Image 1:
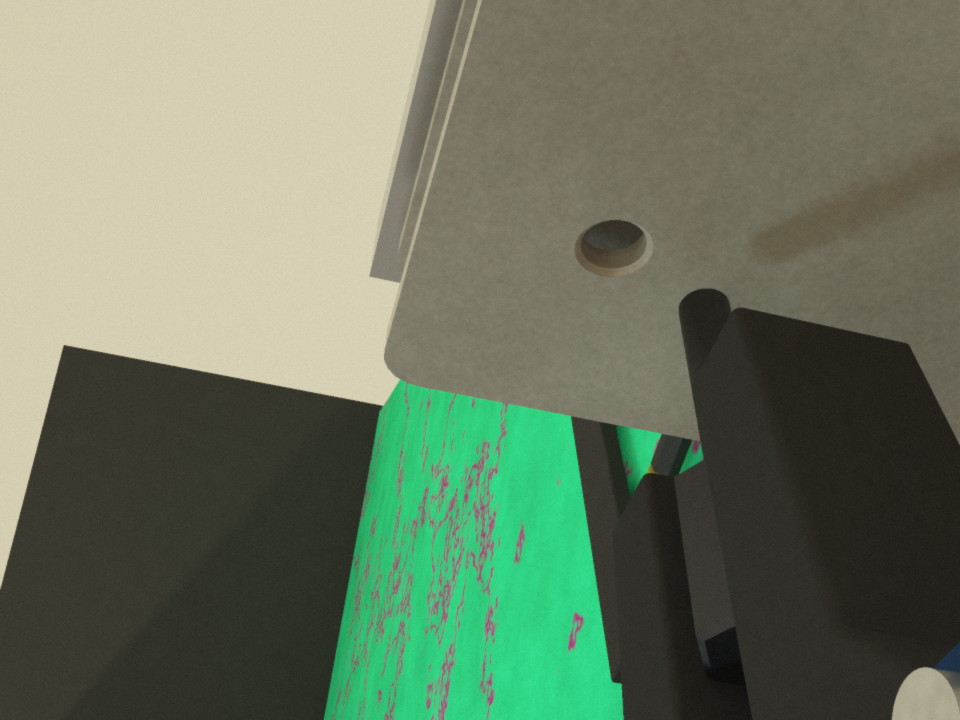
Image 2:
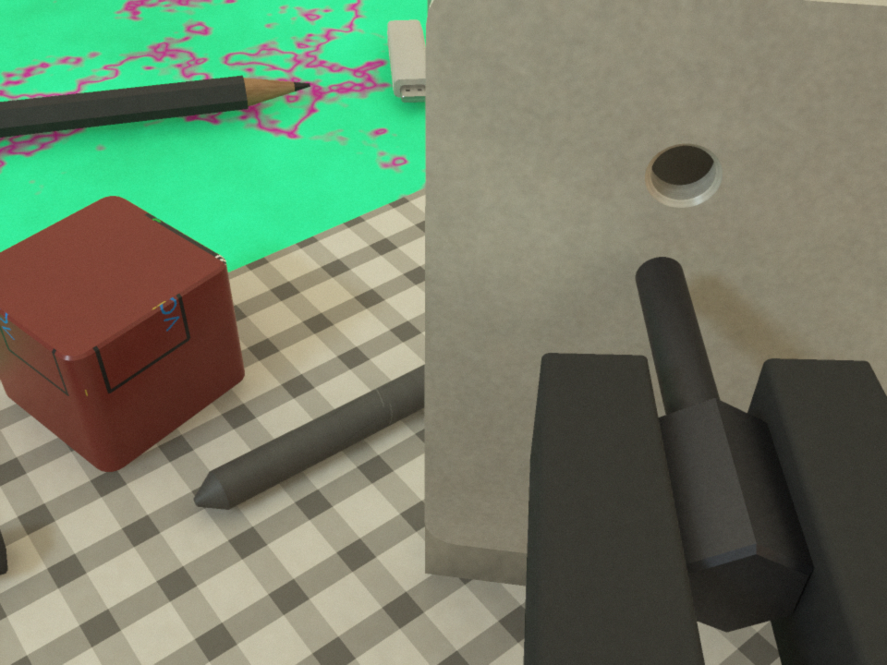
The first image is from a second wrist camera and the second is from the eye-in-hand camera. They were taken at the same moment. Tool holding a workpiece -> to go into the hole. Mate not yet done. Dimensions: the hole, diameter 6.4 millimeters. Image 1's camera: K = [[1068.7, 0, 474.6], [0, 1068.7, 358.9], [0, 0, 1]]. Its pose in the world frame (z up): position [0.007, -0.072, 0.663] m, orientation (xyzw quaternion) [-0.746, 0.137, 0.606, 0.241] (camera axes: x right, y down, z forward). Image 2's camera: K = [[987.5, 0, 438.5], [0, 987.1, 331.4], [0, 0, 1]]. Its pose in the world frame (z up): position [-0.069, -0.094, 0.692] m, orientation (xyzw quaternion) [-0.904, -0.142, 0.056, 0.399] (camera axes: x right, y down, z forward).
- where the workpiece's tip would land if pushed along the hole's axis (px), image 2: [658, 249]
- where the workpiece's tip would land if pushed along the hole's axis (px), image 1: [699, 275]
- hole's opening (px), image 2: [683, 176]
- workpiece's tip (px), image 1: [704, 308]
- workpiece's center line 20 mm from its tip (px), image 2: [695, 416]
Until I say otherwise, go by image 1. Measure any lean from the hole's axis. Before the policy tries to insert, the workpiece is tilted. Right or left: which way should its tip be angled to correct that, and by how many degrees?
Right, 2 degrees
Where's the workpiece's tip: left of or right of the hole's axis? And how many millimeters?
8.0 mm right
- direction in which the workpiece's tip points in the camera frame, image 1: [0.04, -0.66, 0.75]
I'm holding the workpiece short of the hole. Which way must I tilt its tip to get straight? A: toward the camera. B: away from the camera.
A
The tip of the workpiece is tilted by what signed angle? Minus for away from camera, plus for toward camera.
-7°
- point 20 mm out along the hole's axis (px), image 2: [693, 306]
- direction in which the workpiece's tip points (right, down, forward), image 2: [0.01, -0.66, 0.75]
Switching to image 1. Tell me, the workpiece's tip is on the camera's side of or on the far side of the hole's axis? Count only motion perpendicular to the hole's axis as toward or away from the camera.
far side
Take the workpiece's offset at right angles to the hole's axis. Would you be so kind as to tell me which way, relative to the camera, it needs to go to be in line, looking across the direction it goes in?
Toward the camera
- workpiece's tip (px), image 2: [659, 275]
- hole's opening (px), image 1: [613, 248]
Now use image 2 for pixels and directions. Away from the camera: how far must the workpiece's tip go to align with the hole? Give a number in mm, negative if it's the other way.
-8.8
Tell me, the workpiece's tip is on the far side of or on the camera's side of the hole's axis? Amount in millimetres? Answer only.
8.8 mm to the far side
